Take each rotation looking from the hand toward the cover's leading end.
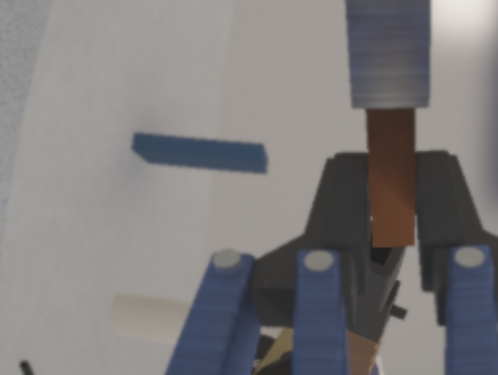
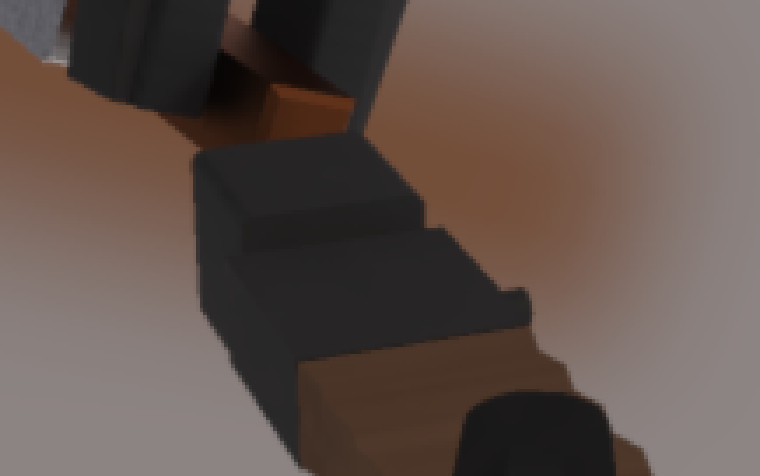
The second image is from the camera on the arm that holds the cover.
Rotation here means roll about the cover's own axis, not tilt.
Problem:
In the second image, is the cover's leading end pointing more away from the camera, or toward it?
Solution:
Away
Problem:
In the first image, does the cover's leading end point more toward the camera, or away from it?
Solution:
Toward
